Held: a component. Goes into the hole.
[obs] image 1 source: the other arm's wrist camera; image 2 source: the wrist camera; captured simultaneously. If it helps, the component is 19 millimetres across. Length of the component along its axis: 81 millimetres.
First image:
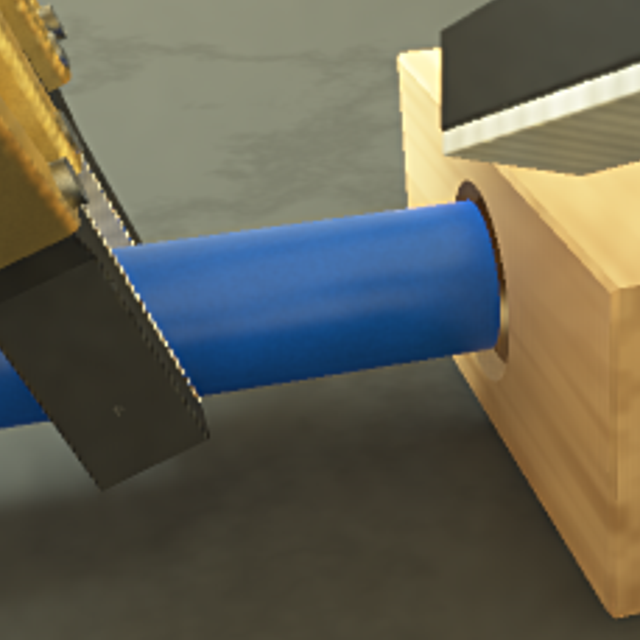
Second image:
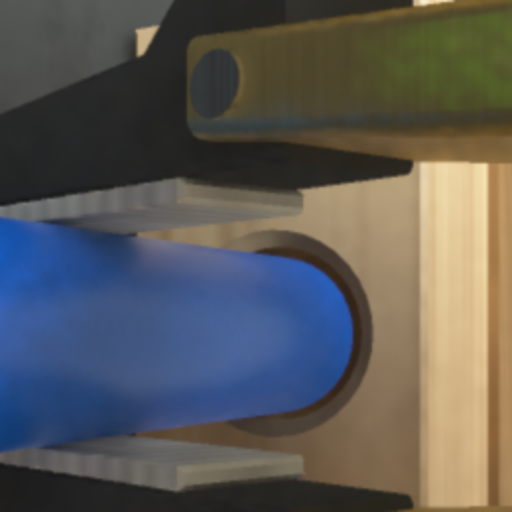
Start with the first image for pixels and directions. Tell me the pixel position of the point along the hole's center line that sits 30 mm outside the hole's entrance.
[244, 317]

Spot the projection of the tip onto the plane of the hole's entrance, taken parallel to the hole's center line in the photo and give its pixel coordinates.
[479, 275]

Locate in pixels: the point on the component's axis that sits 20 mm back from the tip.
[323, 298]

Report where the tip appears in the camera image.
[478, 275]

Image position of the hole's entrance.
[479, 281]

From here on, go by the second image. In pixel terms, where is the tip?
[276, 334]

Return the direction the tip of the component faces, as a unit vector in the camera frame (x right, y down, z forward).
[0.58, 0.00, 0.81]

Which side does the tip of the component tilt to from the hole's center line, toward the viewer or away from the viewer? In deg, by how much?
0°

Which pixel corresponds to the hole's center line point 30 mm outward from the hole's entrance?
[153, 333]

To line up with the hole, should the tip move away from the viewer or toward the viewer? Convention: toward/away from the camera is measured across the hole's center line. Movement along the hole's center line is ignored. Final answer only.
Away

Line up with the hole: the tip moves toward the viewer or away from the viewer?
Away

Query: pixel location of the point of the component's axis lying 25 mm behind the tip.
[183, 334]

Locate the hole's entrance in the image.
[270, 333]

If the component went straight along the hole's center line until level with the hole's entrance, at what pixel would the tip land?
[277, 334]
